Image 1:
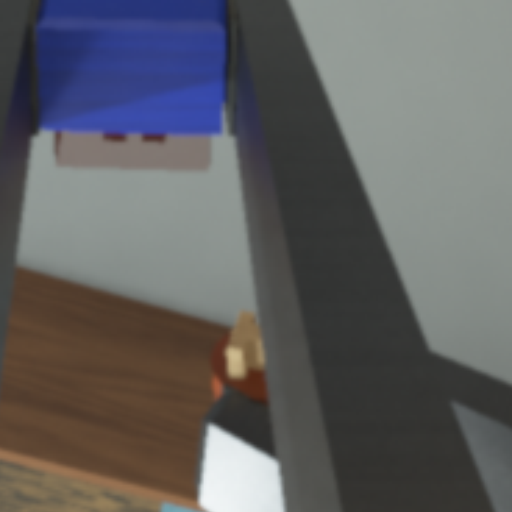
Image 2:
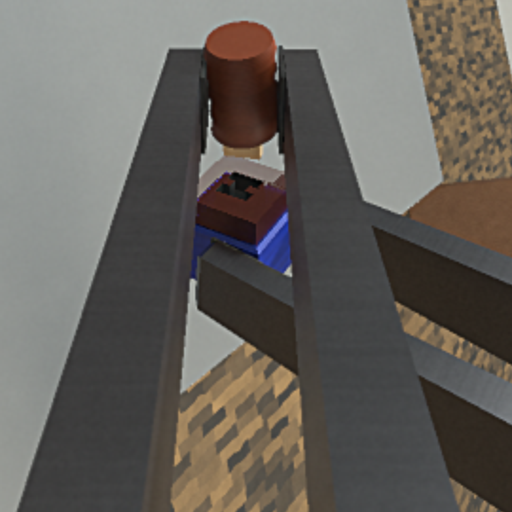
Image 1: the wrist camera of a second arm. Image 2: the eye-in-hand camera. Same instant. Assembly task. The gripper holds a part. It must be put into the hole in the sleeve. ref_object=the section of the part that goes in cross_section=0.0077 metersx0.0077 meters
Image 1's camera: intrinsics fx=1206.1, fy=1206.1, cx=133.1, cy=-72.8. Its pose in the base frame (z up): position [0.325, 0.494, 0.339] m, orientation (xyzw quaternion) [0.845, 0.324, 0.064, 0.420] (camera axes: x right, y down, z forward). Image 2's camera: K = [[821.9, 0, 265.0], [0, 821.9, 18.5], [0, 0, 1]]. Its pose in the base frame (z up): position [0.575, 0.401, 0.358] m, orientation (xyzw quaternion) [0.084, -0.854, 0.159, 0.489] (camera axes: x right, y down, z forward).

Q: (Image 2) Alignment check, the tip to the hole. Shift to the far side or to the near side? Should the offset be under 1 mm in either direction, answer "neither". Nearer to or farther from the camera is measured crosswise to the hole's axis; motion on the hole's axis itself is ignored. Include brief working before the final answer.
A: Image 2: tip at (246, 146), hole at (240, 185)
Image 1: tip at (259, 332), hole at (135, 122)
Let g be the gap along the axis, d the offset away from image 2's camera, and s the offset to the right in image 2
s ≈ 1.7 mm
In image 2 it looks 7.9 mm out along the axis: 0.8 g + 0.6 d = 7.9
In image 1 it looks 29.5 mm out along the axis: 0.8 g - 0.34 d + 0.49 s = 29.5
Solving: g = 26.4 mm, d = -22.1 mm
Answer: far side
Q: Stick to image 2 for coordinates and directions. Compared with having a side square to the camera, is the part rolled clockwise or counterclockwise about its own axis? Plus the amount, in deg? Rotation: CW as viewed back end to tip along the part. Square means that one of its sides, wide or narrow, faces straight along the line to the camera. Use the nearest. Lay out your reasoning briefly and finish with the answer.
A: Across its tip, its midline runs from (228, 144) to (265, 148)
Square to the camera, that would run from (228, 147) to (265, 144)
So it's rolled about 17° clockwise
Answer: clockwise, 17°
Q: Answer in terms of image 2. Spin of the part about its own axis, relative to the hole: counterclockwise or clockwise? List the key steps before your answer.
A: Across its tip, its midline runs from (228, 144) to (265, 148)
Matched to the hole, that would run from (230, 141) to (263, 151)
So it's rolled about 16° counterclockwise
Answer: counterclockwise
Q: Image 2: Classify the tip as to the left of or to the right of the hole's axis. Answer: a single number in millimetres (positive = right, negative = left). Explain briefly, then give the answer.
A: Tip at (246, 146), hole at (240, 185)
Gap along the axis ≈ 26.5 mm
Pushed straight in, it lands at (248, 247)
Its miss has a component of 7.3 px right
Scale that way ≈ 4.33 px/mm
Offset = 7.3 / 4.33 = 1.7 mm
Answer: 1.7
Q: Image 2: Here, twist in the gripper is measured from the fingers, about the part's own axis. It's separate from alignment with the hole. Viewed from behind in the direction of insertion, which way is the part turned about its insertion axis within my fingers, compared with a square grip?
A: Clockwise
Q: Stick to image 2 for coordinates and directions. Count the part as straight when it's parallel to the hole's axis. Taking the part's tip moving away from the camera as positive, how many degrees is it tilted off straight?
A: 5°
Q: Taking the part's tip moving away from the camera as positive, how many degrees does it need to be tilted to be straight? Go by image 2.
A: -5°
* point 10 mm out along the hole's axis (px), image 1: (136, 178)
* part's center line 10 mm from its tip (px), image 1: (263, 383)
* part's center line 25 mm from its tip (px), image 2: (239, 43)
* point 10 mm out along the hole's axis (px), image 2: (239, 151)
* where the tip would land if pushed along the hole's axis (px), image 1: (268, 186)
